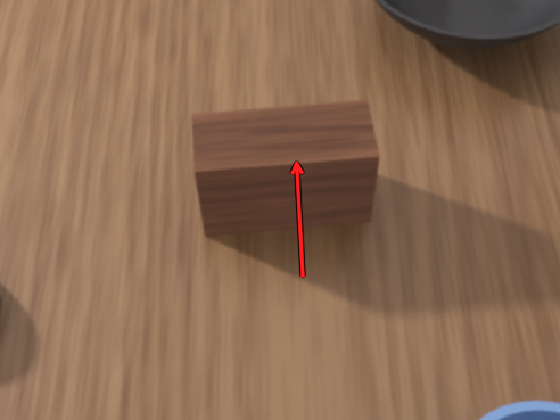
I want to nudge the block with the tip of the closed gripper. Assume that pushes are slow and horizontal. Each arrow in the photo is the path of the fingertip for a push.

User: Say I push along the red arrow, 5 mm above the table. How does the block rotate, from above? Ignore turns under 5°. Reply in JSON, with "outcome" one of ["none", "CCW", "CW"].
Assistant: {"outcome": "CCW"}
